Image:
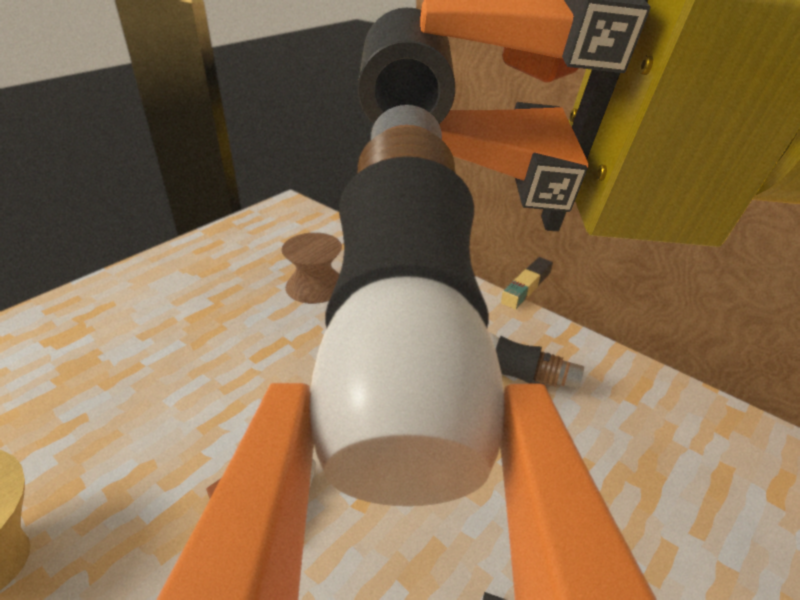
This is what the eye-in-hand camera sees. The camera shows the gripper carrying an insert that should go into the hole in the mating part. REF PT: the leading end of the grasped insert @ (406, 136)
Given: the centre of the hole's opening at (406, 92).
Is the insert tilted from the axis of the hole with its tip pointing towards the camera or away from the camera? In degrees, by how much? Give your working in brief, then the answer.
If it were straight, the insert would be seen about 28° from end-on
It's seen about 31° from end-on
Its rear end leans 31 - 28 = 3° away from the camera, so its tip points towards the camera
So: Towards, 3°
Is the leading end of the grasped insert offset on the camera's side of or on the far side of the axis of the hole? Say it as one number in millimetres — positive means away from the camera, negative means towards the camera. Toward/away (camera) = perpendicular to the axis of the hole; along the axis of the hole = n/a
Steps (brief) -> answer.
Tip at (406, 136), hole at (406, 92)
Gap along the axis ≈ 23.4 mm
Pushed straight in, it lands at (406, 98)
Its miss has a component of 6.3 px away from the camera
Scale that way ≈ 3.28 px/mm
Offset = 6.3 / 3.28 = 1.9 mm
So: 1.9
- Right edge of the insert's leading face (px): (439, 136)
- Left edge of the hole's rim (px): (374, 92)
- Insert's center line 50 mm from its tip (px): (406, 266)
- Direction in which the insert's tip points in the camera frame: [0.01, -0.74, 0.67]
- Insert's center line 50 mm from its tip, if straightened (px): (405, 256)
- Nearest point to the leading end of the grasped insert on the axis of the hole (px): (406, 129)
